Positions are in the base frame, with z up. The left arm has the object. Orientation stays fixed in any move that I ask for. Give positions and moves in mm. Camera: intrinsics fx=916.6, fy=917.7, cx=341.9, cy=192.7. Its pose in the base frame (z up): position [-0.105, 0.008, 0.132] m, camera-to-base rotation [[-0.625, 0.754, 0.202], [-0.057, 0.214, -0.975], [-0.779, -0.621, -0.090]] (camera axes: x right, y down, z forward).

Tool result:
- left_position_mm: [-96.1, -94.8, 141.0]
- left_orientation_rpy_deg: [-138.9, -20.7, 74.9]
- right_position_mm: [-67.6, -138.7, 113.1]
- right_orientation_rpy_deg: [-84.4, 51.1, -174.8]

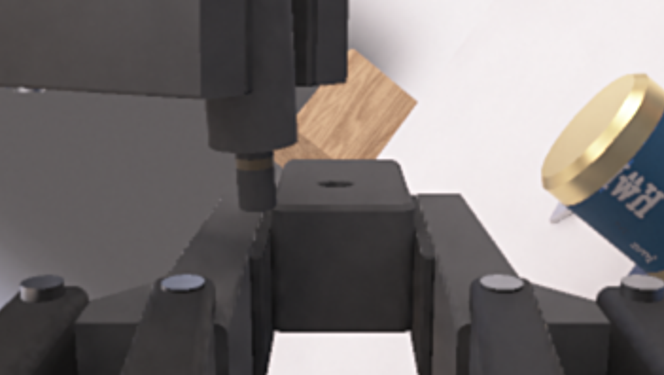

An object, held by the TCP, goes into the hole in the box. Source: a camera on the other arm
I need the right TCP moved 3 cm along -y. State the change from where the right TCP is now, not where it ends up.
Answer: [0.0, -30.0, 0.0]

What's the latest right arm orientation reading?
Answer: [-84.4, 51.1, -174.8]
